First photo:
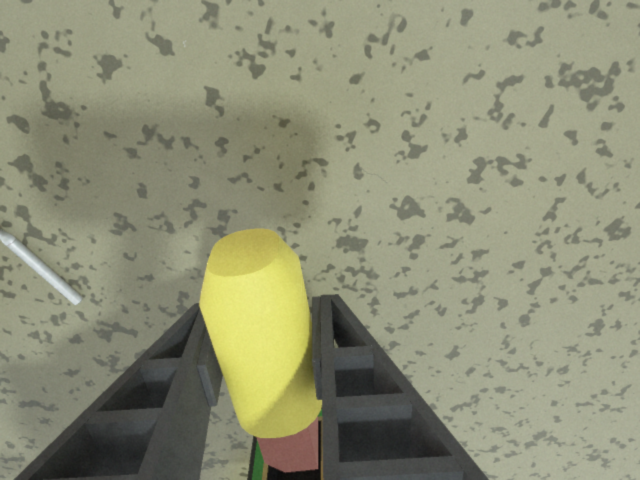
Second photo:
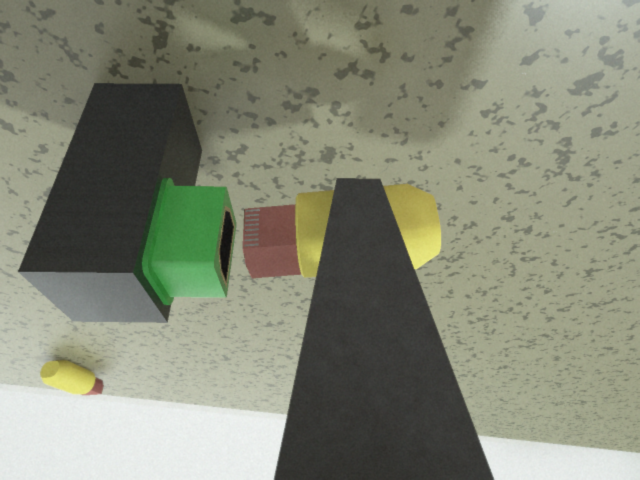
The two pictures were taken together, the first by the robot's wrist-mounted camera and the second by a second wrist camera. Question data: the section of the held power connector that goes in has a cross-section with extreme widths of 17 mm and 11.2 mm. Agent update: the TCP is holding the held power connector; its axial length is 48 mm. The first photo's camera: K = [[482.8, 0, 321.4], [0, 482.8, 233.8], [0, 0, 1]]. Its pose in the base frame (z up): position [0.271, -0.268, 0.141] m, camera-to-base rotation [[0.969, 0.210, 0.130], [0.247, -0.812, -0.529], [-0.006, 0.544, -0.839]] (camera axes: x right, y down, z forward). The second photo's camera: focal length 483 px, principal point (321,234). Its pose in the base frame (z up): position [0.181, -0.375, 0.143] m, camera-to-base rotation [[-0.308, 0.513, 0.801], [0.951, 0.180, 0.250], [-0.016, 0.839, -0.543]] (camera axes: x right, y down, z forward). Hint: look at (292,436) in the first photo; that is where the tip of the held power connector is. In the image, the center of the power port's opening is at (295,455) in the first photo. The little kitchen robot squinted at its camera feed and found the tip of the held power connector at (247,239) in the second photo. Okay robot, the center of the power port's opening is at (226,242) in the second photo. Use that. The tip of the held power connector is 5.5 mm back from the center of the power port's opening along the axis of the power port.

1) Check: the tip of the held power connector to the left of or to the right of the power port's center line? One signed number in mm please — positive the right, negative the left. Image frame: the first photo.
0.1
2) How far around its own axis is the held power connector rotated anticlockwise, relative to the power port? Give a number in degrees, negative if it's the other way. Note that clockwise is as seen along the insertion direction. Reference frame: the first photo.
1
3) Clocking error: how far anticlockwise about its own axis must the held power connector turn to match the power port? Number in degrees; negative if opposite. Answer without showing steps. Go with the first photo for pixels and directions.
-1
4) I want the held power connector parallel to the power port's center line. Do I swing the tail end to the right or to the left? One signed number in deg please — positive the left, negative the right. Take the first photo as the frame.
-4
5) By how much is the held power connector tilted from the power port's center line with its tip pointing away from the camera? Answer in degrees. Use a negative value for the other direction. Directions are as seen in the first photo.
-4
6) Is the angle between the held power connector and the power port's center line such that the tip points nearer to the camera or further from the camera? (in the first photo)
Nearer
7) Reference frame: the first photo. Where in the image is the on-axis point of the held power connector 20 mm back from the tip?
(275,370)
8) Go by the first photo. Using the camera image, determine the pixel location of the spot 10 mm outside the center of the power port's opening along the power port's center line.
(290,427)
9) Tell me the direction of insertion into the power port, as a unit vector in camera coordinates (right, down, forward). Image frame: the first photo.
[0.07, 0.84, 0.54]
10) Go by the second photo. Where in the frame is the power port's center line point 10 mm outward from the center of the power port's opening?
(264,242)
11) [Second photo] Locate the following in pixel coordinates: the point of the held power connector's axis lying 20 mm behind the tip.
(324,233)
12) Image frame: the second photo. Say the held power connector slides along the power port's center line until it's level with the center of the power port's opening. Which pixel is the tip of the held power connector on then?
(226,239)
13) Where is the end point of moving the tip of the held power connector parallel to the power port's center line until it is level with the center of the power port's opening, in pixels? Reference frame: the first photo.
(295,451)
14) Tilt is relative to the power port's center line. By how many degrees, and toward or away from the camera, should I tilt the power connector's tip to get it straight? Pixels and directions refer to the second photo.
2 degrees, toward the camera.
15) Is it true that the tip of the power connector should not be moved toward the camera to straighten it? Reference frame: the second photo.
No
